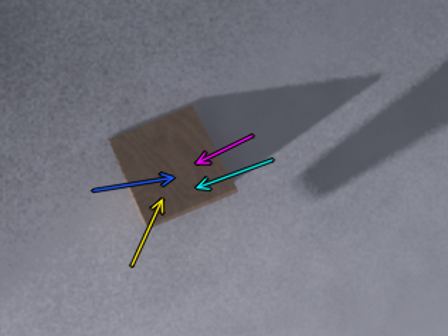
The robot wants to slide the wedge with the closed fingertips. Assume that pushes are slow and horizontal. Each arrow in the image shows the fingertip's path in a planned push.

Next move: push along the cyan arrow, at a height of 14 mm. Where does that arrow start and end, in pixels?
From (272, 159) to (197, 187)

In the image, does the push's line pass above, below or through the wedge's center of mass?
Below it

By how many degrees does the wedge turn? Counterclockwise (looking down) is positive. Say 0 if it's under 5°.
-11
